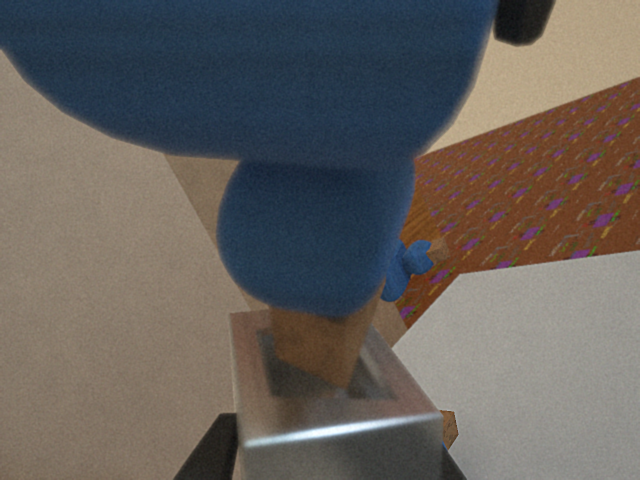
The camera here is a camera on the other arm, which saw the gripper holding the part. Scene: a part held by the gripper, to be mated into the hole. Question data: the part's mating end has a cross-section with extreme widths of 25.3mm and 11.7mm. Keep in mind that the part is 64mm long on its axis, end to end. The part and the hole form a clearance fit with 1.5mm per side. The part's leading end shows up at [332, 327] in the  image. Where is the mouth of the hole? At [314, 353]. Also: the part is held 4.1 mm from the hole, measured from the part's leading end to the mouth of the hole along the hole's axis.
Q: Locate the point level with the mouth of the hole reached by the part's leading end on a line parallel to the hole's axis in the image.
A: [332, 351]

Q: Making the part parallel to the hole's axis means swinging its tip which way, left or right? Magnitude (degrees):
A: 2° left

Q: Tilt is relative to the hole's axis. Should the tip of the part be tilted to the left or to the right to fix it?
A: The tip should be tilted to the left.

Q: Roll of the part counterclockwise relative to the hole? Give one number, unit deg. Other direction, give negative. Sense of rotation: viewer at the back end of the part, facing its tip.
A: -31

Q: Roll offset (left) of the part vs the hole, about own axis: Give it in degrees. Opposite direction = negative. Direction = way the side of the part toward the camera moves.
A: 31

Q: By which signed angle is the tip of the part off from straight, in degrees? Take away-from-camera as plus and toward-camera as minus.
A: +16°

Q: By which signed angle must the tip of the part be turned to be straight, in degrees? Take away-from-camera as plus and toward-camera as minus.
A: -16°

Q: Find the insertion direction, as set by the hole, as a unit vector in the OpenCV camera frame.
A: [0.02, 0.97, 0.26]

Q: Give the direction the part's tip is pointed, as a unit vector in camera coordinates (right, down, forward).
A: [0.06, 0.86, 0.51]

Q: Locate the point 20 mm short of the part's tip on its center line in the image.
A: [326, 215]
